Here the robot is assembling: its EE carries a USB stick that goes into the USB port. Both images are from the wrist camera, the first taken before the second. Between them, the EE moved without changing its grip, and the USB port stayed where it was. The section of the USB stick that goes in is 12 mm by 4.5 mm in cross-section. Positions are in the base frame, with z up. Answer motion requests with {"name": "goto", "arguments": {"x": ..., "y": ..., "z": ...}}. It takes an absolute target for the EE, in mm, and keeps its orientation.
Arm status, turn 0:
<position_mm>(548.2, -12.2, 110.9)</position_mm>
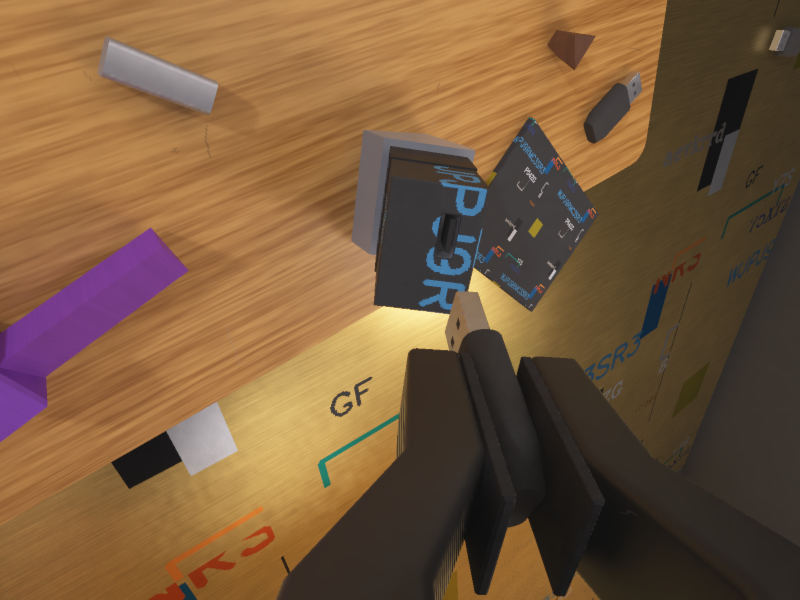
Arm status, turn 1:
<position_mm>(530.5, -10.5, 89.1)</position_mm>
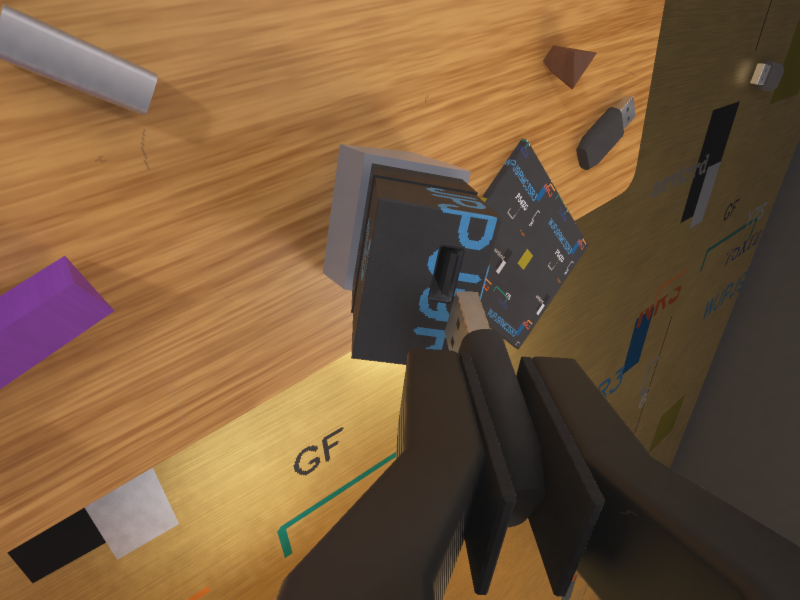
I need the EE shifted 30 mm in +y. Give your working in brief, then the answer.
Now at (530.5, -10.5, 89.1)
Move by (0.0, 30.0, 0.0)
x: 530.5 + 0.0 = 530.5
y: -10.5 + 30.0 = 19.5
z: 89.1 + 0.0 = 89.1
So: {"name": "goto", "arguments": {"x": 530.5, "y": 19.5, "z": 89.1}}

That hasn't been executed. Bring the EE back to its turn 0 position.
{"name": "goto", "arguments": {"x": 548.2, "y": -12.2, "z": 110.9}}
